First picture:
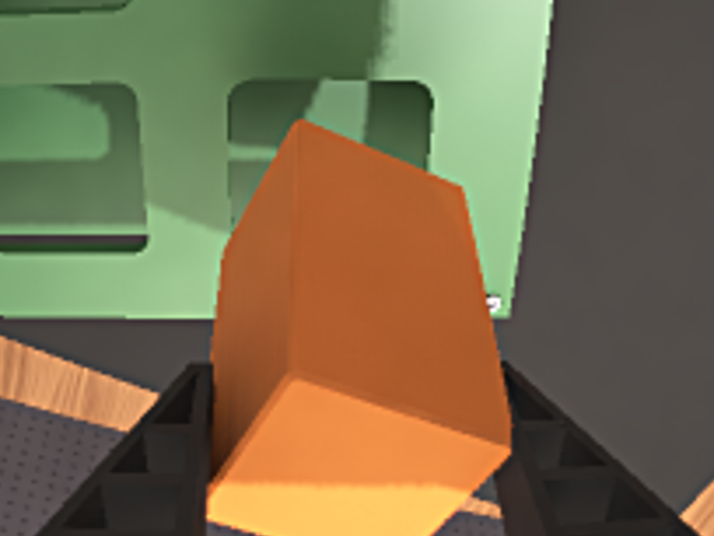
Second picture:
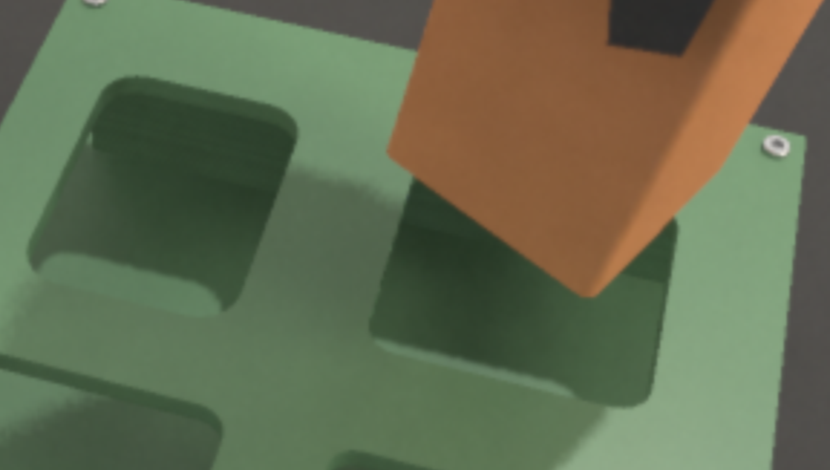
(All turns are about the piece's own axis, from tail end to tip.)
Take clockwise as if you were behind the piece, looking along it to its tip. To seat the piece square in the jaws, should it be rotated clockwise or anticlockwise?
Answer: Anticlockwise
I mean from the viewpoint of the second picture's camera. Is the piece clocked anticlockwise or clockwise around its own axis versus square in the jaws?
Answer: Clockwise
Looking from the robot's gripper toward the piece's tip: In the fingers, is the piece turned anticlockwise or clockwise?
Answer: Clockwise
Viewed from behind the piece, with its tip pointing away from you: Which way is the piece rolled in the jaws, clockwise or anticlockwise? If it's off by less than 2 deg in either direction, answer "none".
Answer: Clockwise
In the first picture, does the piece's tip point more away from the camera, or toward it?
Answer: Away
